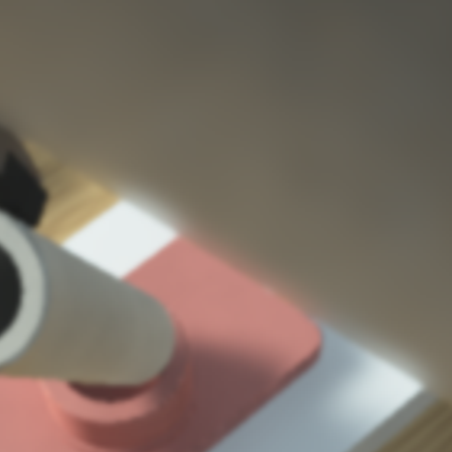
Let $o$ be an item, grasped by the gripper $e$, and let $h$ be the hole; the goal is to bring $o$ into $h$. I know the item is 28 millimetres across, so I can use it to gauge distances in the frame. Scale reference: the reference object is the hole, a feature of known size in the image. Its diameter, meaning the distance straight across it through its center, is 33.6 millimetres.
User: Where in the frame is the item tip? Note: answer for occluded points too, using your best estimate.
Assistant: [127, 337]
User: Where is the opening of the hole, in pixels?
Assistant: [112, 354]
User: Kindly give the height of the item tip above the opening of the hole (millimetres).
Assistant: 7.1 mm
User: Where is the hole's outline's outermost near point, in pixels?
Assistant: [121, 402]
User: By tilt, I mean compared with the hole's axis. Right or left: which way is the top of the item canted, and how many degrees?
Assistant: Left, 11 degrees
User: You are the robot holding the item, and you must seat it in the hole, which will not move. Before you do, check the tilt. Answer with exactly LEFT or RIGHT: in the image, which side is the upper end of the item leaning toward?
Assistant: LEFT
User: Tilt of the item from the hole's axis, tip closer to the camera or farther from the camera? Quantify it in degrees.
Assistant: Farther, 28°
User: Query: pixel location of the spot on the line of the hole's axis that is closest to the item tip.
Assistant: [109, 341]
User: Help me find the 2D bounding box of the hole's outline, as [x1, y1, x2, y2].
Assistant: [57, 307, 168, 403]
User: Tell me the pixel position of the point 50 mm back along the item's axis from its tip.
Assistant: [89, 326]
